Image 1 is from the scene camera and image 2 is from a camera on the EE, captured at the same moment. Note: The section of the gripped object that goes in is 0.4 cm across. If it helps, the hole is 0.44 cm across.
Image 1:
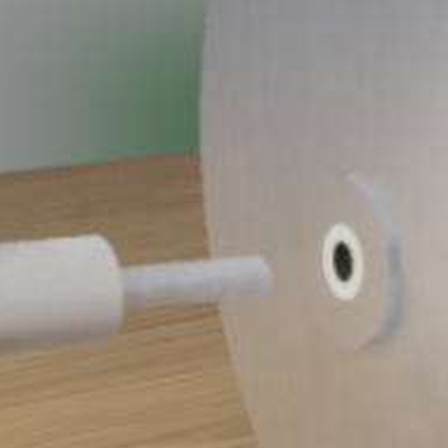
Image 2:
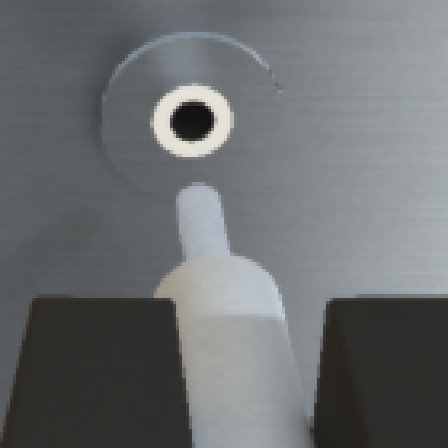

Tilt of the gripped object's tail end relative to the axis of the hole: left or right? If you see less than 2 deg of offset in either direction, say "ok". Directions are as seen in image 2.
ok
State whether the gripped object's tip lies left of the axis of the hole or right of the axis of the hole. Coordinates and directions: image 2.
left
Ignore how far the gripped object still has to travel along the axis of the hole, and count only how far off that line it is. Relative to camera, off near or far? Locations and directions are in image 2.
Far
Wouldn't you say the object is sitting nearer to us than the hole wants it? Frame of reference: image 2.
No
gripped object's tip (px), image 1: x=264, y=275
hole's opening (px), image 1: x=343, y=261
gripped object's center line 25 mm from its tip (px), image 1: x=33, y=296
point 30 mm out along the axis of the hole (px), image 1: x=74, y=285
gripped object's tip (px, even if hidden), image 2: x=197, y=199
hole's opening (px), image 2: x=192, y=121
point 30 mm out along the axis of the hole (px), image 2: x=223, y=290
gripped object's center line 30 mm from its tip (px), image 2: x=230, y=395
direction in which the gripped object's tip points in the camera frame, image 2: [-0.03, -0.36, 0.93]
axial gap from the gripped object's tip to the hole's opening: 10.6 mm
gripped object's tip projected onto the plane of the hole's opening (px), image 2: x=188, y=146
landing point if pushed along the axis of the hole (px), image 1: x=356, y=267
